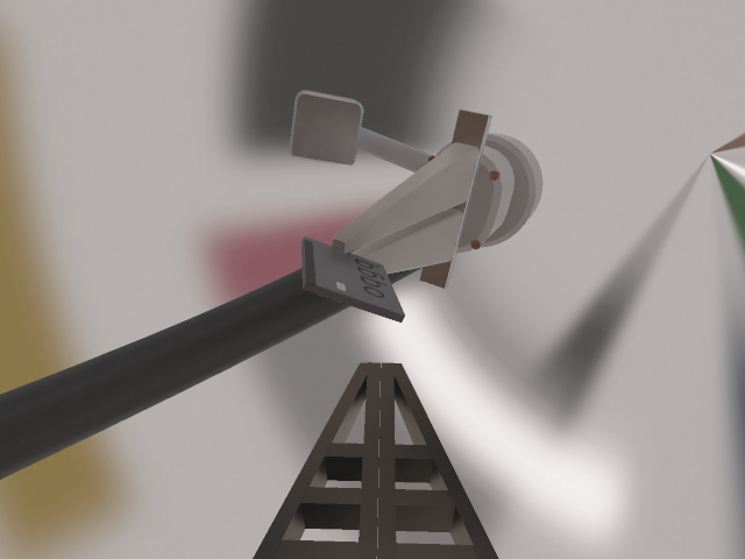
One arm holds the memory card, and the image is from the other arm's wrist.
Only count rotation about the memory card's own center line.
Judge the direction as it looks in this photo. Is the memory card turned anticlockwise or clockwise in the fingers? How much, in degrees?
14° clockwise
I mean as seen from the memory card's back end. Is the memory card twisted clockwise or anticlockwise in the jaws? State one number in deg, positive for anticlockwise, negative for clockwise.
+14
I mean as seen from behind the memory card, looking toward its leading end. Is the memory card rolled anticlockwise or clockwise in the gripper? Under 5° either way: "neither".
Anticlockwise
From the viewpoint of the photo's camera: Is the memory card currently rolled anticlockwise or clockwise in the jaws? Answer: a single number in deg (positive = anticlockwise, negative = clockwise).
-14
